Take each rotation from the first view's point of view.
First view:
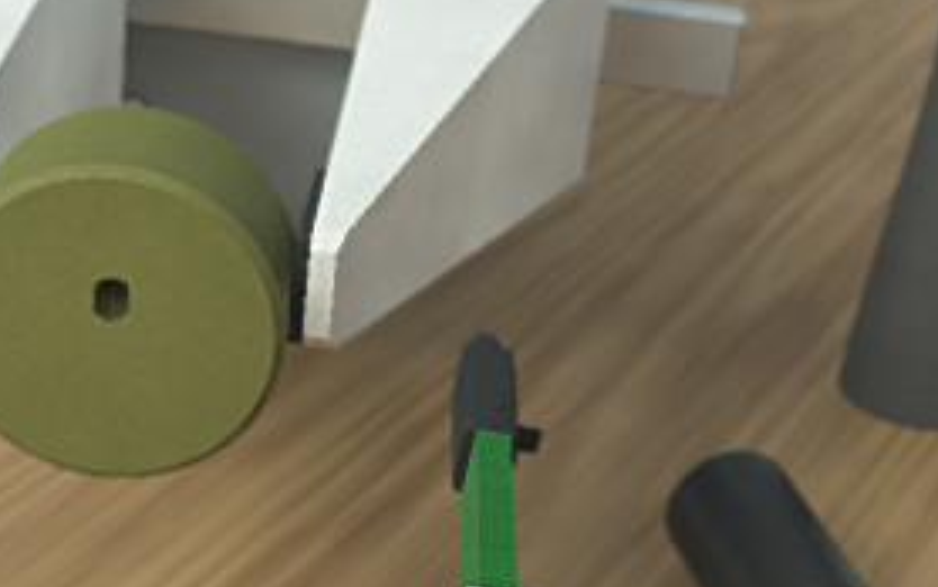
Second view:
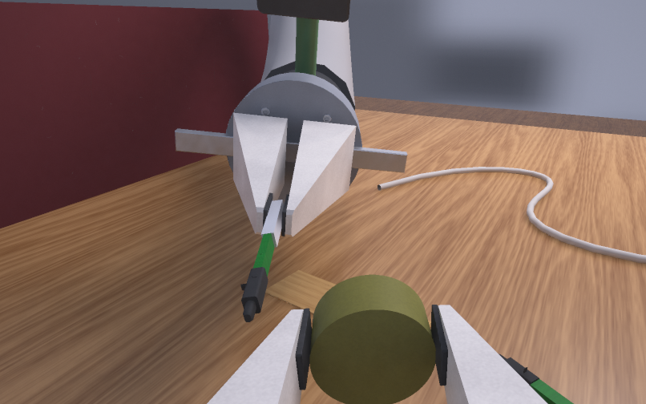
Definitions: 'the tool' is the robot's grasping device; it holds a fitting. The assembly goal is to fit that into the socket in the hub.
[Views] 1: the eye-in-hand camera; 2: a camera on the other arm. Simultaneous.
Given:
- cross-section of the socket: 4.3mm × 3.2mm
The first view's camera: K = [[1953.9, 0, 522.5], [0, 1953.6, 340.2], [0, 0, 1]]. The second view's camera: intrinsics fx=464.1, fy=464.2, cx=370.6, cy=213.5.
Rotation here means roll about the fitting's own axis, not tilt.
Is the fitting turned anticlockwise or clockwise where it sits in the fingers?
Clockwise

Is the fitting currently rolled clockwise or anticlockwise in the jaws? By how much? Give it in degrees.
14 degrees clockwise
